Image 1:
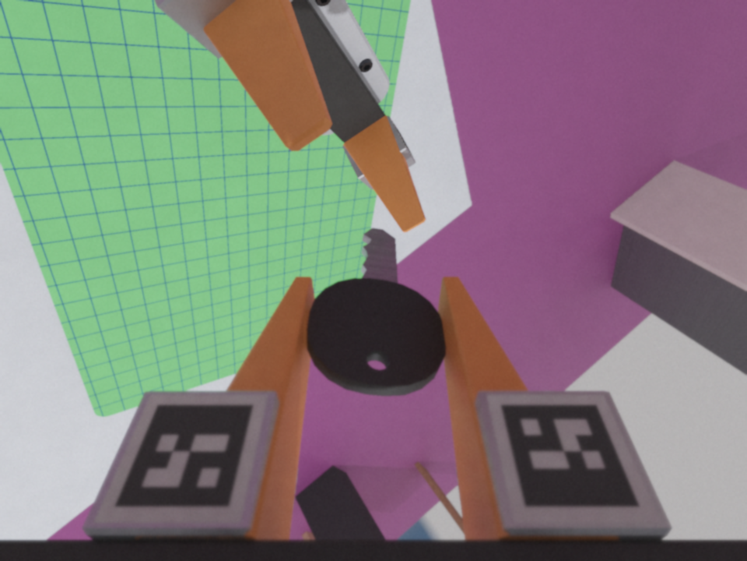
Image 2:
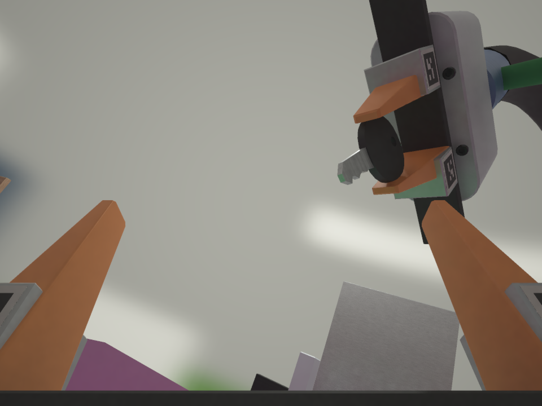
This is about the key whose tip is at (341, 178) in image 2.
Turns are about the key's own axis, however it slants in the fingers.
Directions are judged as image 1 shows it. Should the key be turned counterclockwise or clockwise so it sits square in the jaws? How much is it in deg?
10 degrees counterclockwise
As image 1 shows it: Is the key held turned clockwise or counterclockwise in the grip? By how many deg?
10 degrees clockwise
